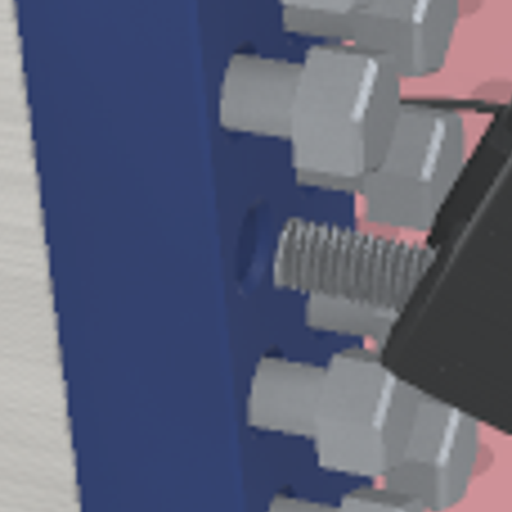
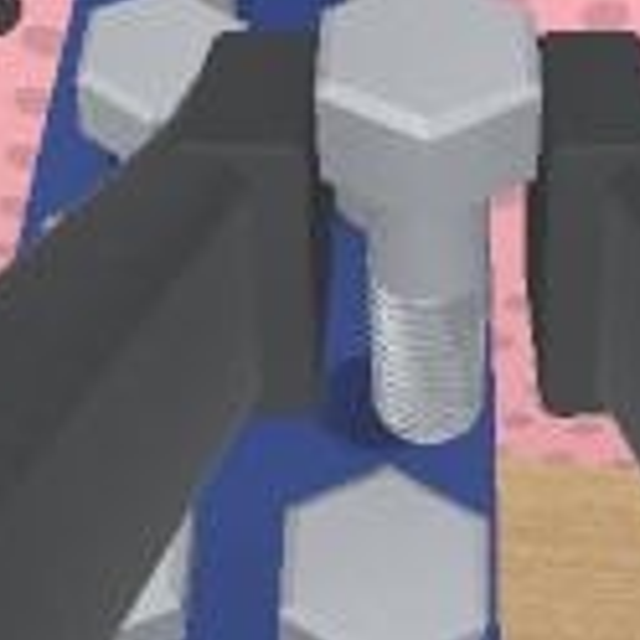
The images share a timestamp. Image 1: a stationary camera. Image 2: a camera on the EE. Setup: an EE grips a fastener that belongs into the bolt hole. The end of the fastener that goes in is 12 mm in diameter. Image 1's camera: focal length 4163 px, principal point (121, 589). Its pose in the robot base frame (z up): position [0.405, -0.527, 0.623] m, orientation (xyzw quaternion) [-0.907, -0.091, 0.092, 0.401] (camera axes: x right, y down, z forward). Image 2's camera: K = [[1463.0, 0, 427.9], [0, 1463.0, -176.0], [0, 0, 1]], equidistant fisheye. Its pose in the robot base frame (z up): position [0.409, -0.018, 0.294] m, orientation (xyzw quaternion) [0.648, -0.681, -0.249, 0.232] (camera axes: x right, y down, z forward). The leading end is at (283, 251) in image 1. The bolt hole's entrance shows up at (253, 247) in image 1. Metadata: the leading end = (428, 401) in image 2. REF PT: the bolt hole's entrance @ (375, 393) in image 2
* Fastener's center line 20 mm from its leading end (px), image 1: (403, 277)
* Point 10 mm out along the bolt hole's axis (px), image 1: (311, 257)
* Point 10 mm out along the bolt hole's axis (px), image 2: (382, 352)
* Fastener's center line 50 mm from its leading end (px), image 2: (428, 67)
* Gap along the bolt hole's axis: 7.5 mm
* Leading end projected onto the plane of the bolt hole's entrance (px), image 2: (421, 431)
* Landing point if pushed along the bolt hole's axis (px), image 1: (239, 243)
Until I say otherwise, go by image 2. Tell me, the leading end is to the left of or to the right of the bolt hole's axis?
Right
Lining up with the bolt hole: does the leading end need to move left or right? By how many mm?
Left, 5.9 mm
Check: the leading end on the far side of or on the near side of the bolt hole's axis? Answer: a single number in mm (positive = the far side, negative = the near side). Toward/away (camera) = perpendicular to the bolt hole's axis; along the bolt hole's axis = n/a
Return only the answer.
-3.8
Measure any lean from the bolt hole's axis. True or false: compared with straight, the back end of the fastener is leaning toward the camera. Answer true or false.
false
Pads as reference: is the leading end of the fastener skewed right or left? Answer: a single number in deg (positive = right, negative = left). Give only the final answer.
0
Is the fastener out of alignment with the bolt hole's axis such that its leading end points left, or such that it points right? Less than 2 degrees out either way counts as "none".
Right
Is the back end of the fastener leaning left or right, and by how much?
Left, 7°
